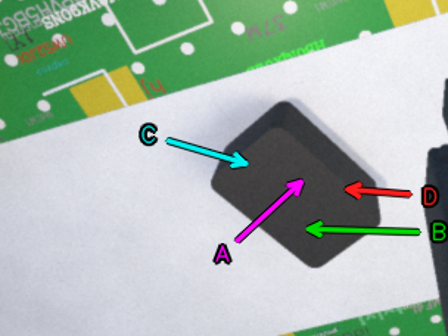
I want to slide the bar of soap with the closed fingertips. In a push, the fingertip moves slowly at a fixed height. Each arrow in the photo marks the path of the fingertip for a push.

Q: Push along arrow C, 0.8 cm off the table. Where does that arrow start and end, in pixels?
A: From [168, 140] to [245, 163]

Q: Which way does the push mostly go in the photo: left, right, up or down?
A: right

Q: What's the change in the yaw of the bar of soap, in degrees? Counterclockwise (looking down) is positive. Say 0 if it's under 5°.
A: 0
